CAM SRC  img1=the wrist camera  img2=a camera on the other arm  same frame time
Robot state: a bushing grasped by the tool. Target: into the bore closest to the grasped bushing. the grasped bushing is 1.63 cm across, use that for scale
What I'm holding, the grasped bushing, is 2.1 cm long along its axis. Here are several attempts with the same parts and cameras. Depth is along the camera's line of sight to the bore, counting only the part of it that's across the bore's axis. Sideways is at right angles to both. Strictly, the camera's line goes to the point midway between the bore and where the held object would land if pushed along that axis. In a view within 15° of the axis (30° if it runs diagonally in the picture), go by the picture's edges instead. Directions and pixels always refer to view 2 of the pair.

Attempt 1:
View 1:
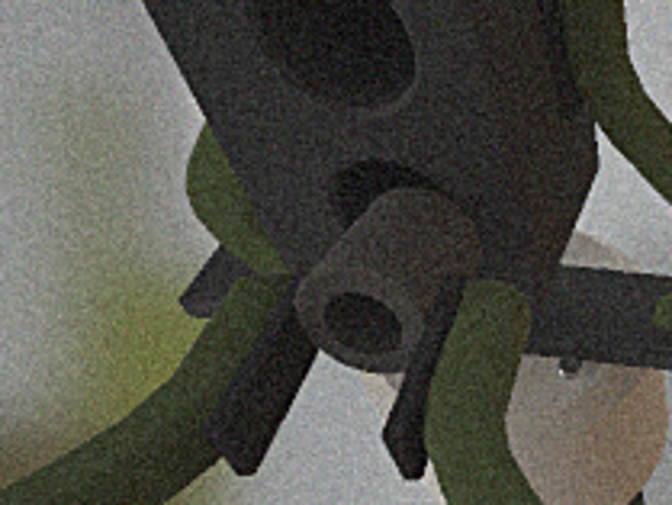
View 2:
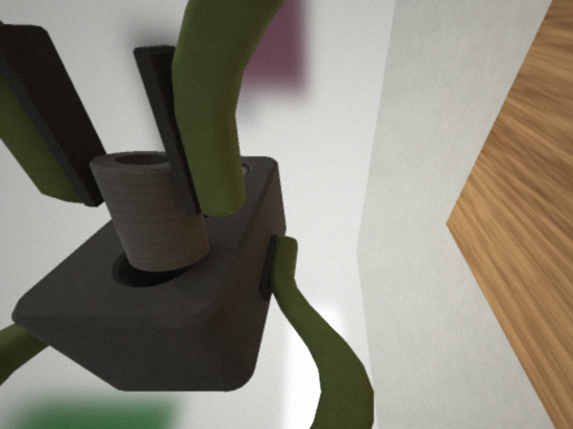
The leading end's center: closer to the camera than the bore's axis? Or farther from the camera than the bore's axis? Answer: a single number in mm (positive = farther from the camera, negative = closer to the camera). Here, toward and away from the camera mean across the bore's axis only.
-4
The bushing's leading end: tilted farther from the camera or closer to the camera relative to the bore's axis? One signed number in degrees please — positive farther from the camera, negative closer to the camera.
-4
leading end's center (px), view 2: x=171, y=251
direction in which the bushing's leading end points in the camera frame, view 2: [-0.10, 0.84, 0.53]
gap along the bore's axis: 3 mm

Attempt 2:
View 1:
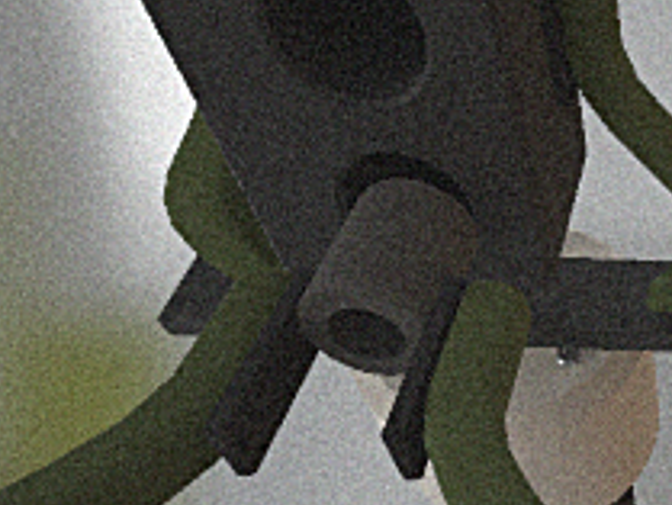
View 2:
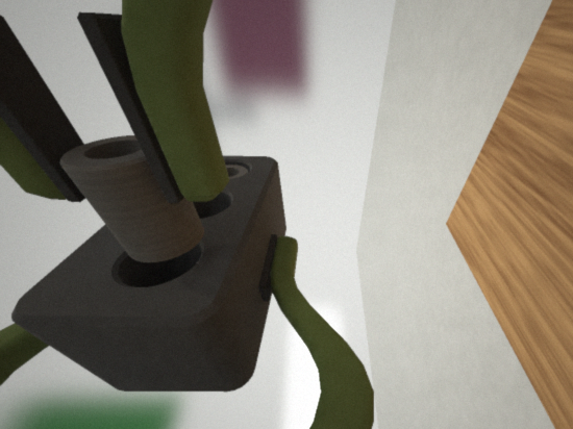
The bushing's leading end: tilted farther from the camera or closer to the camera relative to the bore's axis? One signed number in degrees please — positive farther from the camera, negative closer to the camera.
0
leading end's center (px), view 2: x=167, y=238
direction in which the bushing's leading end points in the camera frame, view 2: [-0.01, 0.73, 0.68]
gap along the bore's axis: 5 mm

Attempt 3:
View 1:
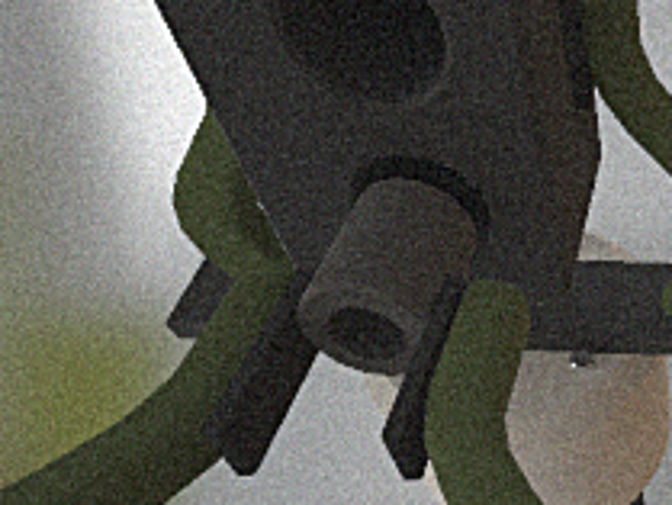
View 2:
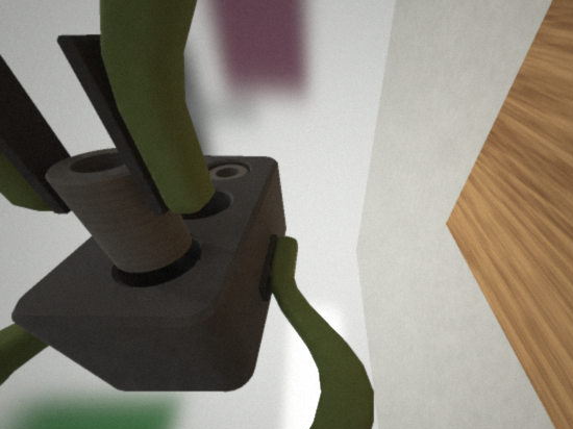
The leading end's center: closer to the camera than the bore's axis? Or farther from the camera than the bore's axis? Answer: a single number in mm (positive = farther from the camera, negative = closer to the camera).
0
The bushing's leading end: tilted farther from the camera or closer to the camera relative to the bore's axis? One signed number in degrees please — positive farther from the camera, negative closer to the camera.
0
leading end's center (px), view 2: x=154, y=248
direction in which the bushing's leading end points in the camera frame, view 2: [-0.02, 0.74, 0.68]
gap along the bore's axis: 3 mm
